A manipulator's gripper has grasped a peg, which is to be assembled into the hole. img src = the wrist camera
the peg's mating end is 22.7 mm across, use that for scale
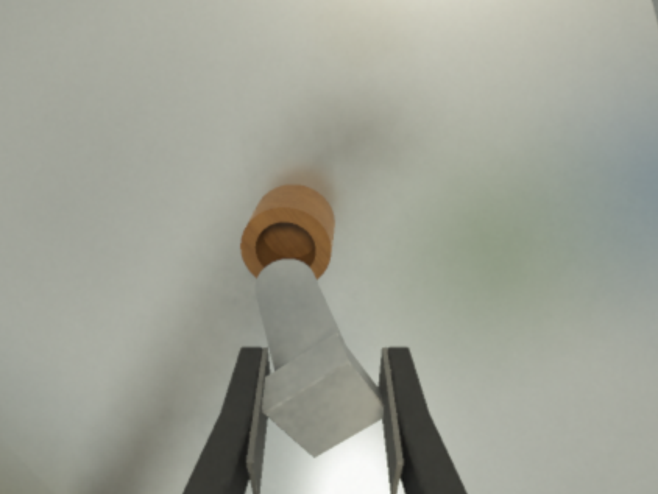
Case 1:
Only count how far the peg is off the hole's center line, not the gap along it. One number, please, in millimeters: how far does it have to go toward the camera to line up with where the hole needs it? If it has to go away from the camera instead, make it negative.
-6.5 mm

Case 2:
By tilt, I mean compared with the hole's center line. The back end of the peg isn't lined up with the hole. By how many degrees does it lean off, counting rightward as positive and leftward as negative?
+17.1°

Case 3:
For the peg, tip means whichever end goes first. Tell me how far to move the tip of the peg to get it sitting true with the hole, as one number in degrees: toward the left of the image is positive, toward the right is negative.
-17.1°

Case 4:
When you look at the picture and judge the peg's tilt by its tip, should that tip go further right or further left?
The tip should go further right.

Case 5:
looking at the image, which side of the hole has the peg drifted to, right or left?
right

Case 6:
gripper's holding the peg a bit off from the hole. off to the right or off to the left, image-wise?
to the right

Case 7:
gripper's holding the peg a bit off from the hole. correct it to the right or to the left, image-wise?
to the left
